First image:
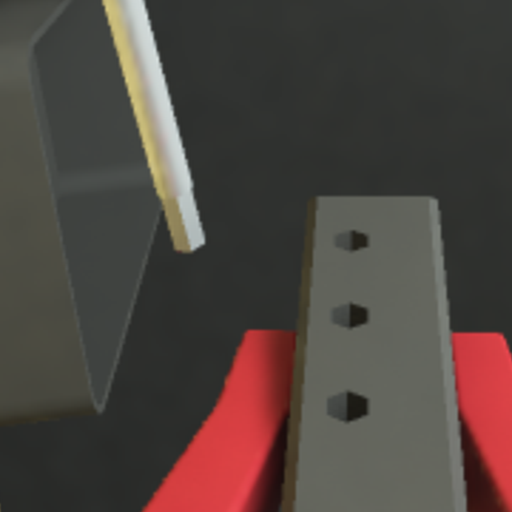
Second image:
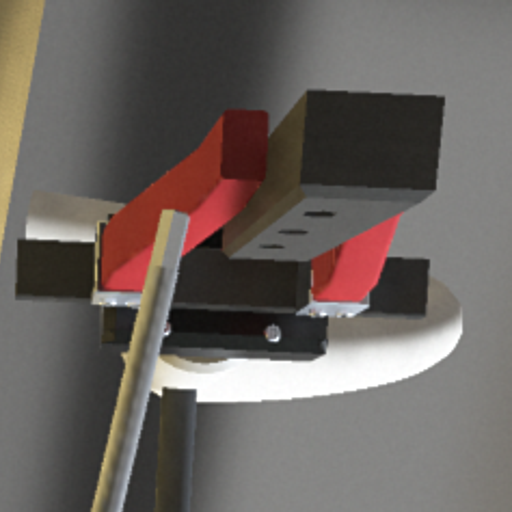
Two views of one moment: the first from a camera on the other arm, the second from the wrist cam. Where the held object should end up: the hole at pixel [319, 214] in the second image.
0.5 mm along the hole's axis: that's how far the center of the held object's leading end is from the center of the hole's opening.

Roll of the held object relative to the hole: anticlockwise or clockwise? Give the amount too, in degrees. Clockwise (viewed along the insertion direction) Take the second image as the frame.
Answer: Can't tell exactly from this view: probably between 4° anticlockwise and 38° anticlockwise. A closer look or another angle would help.
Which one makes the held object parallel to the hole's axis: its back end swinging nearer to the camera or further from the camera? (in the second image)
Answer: further
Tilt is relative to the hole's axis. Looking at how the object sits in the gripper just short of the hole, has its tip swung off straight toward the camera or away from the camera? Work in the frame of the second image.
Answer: Its tip has swung 2° away from the camera.
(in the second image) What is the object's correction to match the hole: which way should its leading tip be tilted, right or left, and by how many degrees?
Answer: Left, 10 degrees
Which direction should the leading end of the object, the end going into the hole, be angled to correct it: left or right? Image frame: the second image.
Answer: left
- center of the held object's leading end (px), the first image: (189, 244)
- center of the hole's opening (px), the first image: (351, 240)
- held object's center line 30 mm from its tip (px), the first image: (142, 71)
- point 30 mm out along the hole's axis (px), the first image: (351, 67)
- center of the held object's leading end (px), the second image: (176, 213)
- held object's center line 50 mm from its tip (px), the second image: (112, 484)
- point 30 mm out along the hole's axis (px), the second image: (305, 385)
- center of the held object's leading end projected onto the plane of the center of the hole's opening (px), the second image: (176, 209)
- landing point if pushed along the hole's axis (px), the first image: (190, 247)
